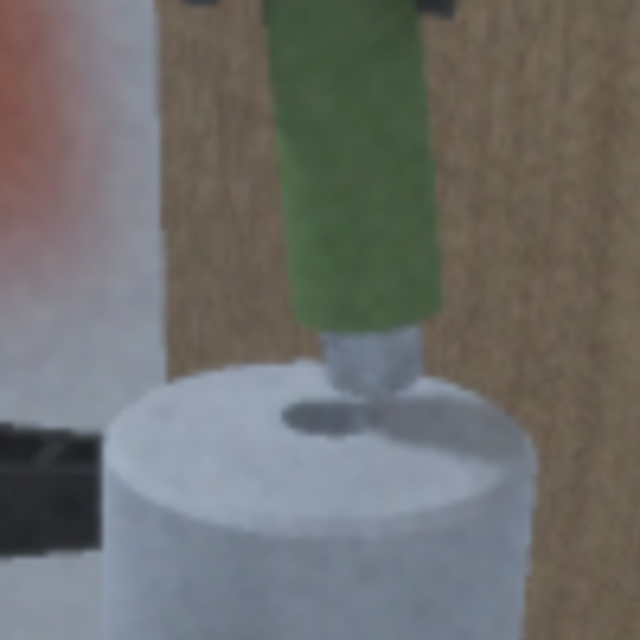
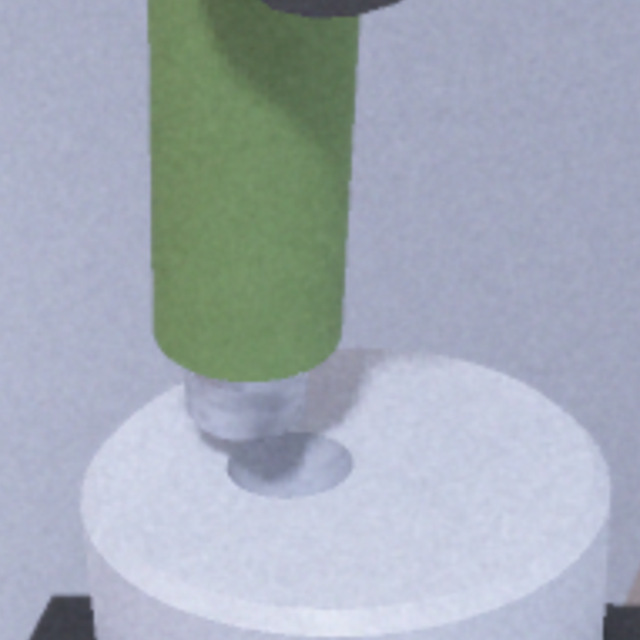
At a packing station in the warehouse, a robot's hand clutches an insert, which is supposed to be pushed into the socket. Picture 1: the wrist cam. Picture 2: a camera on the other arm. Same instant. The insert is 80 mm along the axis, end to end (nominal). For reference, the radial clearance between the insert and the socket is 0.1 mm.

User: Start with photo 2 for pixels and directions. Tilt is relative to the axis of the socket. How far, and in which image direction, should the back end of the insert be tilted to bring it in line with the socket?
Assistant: 4° to the left
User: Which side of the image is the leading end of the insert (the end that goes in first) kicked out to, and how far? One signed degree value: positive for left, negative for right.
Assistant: 4°
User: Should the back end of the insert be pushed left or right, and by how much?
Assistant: Left, 4°
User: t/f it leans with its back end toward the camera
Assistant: true
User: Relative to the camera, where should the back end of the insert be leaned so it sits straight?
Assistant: Away from the camera
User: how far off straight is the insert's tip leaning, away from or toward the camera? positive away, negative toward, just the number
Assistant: +7°
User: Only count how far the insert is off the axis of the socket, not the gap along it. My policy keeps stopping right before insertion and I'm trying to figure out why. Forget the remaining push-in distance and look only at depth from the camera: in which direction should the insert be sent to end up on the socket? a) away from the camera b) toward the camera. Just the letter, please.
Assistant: b
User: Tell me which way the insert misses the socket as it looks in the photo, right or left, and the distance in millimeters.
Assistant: Left, 2.7 millimeters
